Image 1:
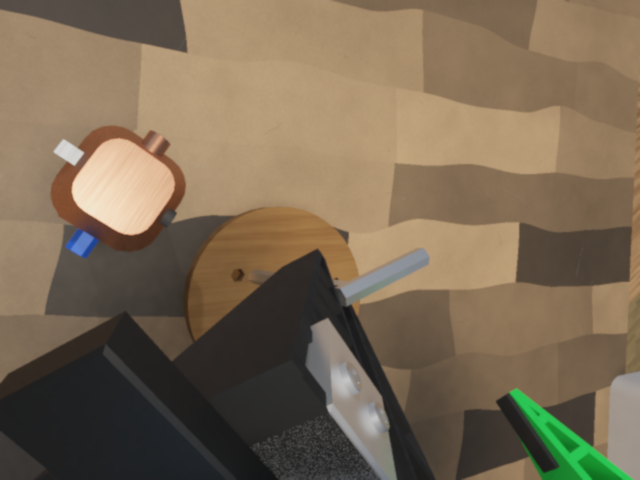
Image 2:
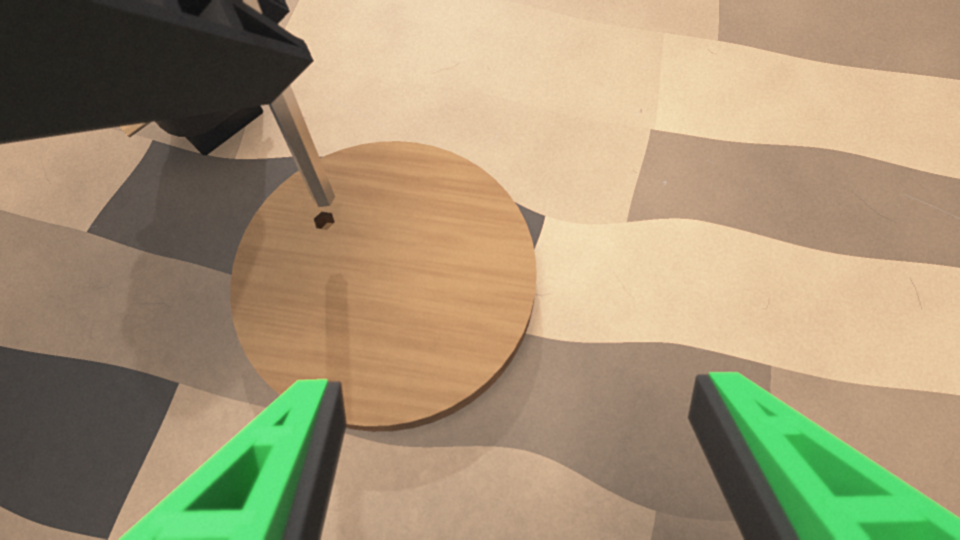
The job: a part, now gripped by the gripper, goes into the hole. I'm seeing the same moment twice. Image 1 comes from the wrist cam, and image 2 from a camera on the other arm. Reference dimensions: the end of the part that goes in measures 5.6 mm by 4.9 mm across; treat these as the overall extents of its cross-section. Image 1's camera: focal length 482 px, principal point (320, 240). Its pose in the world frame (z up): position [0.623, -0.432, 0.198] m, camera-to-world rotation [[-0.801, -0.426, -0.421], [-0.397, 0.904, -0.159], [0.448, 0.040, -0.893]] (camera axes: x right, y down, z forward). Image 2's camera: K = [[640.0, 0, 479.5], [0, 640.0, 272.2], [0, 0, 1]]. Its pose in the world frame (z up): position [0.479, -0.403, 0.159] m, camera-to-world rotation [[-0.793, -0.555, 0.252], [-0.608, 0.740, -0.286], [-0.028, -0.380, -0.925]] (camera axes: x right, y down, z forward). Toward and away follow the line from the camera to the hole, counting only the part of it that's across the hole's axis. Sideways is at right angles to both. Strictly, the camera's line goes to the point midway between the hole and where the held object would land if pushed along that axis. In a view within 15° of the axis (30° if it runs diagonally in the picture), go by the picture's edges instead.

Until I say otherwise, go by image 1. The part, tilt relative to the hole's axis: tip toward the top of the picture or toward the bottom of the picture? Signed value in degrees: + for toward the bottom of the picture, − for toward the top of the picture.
3
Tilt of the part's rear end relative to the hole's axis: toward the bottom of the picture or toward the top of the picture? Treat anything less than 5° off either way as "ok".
ok
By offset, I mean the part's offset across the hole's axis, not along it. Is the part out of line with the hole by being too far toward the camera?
No
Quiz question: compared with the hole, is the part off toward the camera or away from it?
Away from it
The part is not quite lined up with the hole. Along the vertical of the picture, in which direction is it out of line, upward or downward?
Upward
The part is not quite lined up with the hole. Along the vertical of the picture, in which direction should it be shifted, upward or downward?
Downward
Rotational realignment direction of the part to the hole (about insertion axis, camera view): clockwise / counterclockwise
clockwise
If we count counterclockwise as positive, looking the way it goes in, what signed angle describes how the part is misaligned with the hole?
19°
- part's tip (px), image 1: (254, 276)
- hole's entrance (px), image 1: (237, 275)
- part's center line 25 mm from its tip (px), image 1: (278, 280)
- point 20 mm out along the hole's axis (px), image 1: (253, 281)
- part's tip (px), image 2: (324, 198)
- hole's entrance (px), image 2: (324, 220)
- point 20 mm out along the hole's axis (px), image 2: (302, 181)
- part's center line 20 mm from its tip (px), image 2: (303, 150)
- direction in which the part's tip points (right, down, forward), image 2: [0.01, 0.42, 0.91]
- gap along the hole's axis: 11.8 mm
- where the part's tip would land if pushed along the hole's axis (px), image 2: (335, 220)
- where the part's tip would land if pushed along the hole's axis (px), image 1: (244, 273)
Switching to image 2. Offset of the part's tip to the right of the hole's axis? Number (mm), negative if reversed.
2.6
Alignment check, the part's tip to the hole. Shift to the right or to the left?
left
